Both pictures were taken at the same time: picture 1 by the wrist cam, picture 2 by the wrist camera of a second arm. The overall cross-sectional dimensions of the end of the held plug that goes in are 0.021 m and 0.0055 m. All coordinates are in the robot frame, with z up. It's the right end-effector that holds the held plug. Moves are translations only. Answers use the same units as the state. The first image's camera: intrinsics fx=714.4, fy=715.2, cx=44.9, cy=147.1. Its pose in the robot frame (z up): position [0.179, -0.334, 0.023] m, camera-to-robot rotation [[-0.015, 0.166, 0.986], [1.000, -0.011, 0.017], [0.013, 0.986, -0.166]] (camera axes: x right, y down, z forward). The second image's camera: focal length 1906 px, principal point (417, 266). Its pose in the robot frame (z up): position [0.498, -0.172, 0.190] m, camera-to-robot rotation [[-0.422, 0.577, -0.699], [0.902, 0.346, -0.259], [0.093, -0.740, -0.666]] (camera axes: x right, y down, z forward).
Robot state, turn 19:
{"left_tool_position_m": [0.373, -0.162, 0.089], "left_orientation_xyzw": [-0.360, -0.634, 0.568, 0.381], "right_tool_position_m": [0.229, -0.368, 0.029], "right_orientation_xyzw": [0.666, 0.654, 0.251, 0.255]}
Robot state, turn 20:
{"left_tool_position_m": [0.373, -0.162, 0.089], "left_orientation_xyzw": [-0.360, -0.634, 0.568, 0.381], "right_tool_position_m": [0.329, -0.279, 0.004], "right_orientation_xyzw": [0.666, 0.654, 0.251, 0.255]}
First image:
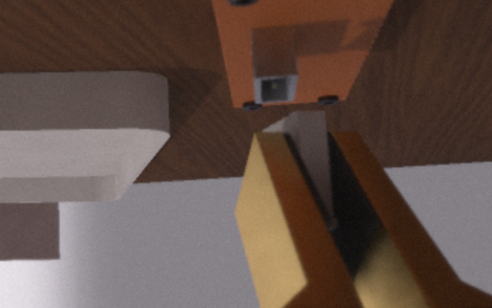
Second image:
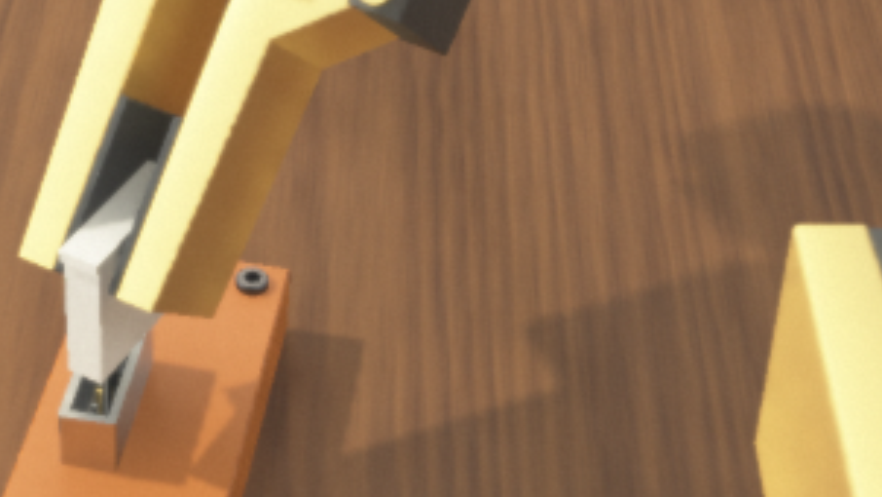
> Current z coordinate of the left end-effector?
0.089
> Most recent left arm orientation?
[-0.360, -0.634, 0.568, 0.381]
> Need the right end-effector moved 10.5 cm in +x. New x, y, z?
[0.434, -0.279, 0.004]
